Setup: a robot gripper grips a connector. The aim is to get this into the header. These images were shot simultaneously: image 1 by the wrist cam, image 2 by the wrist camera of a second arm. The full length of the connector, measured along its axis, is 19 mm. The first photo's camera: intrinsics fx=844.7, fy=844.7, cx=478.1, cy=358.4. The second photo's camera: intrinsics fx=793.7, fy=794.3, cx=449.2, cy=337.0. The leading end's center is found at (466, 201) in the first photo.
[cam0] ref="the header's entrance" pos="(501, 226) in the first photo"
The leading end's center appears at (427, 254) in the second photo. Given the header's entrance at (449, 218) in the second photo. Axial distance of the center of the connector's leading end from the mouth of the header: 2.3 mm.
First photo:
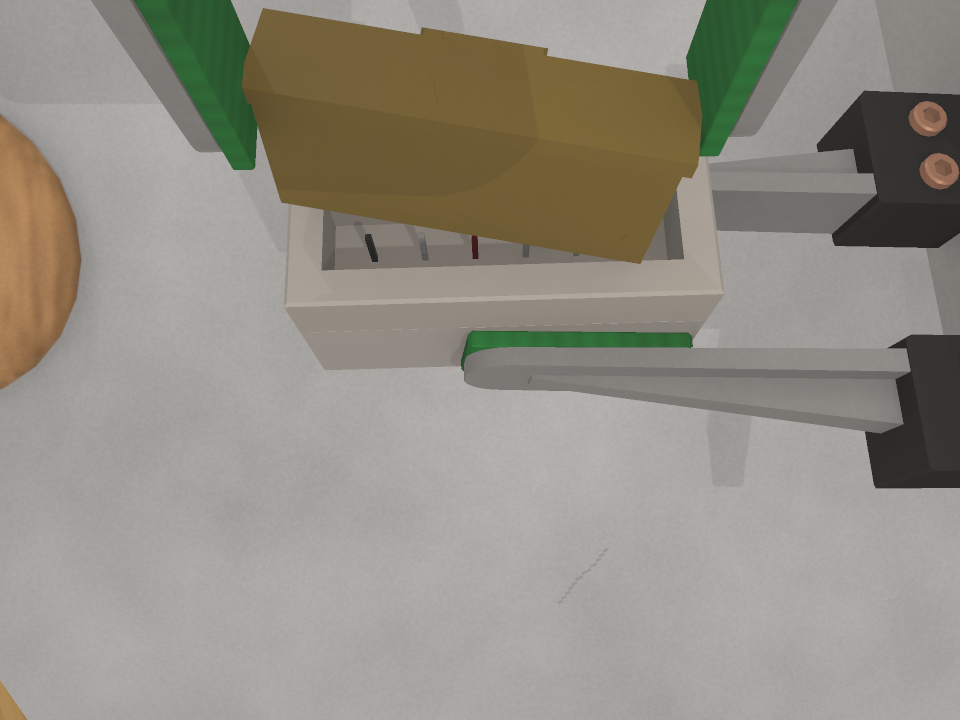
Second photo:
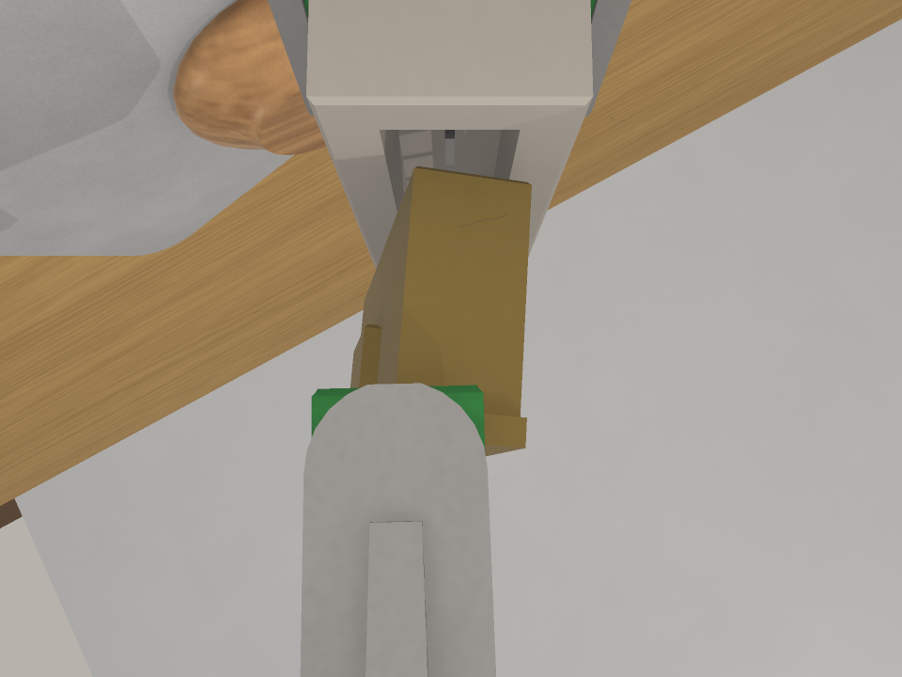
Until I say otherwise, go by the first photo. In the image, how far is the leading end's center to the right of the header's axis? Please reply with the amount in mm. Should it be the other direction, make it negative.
-3.7
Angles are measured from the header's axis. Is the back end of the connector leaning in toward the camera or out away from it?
away
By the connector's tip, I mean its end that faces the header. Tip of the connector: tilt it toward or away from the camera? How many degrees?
Away, 3.9°
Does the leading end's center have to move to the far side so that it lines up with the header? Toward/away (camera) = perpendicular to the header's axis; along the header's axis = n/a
no
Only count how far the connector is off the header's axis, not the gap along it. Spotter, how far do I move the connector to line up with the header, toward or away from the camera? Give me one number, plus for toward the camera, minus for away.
+2.0 mm
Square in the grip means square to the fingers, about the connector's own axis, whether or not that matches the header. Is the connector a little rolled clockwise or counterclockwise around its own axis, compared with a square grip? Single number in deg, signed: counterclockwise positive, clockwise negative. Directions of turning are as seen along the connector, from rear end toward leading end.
-10.9
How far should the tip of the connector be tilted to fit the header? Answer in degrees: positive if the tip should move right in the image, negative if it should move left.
+3.8°
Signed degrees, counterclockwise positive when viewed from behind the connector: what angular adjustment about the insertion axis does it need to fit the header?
+11.0
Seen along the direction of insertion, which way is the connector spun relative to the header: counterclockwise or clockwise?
It's spun clockwise.
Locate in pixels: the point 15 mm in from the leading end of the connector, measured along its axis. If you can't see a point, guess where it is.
(472, 113)
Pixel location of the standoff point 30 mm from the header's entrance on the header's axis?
(504, 51)
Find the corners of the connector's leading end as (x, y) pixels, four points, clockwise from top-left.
(300, 139), (646, 198), (639, 265), (281, 204)
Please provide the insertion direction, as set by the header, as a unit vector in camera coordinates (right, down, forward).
[0.02, 0.30, 0.95]
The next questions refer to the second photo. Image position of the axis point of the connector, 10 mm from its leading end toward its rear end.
(419, 358)
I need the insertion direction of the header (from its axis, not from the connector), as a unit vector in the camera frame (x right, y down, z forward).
[0.00, -0.99, 0.14]
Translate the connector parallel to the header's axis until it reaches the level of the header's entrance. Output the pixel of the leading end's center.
(428, 229)
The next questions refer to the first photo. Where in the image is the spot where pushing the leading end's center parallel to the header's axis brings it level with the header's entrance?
(467, 211)
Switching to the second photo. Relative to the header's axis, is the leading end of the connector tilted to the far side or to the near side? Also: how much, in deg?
far side, 3.8°
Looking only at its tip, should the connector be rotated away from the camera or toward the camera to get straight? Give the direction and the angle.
Toward the camera, 3.8°
